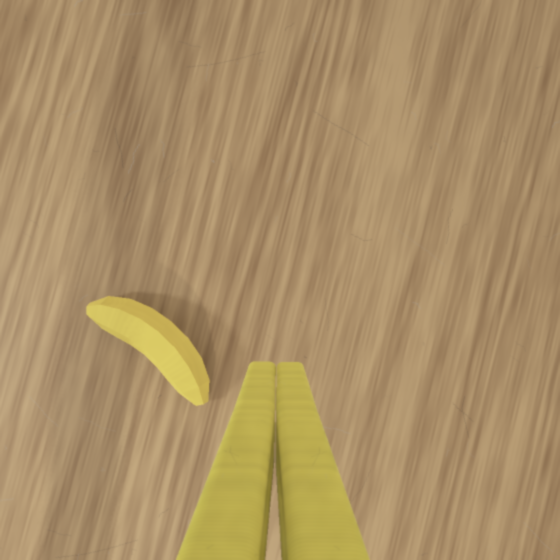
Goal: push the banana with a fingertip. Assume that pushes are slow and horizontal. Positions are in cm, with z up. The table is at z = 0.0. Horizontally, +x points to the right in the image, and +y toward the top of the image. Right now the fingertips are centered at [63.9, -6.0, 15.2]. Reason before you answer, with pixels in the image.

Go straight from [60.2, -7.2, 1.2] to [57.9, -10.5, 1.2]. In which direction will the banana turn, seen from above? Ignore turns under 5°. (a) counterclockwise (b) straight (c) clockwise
Center of mass: [154, 342]
Path: [222, 352] to [189, 401]
Looking along the push, its line passes 4.3 cm left of the center of mass.
Pushing on the left turns it clockwise.
Answer: c
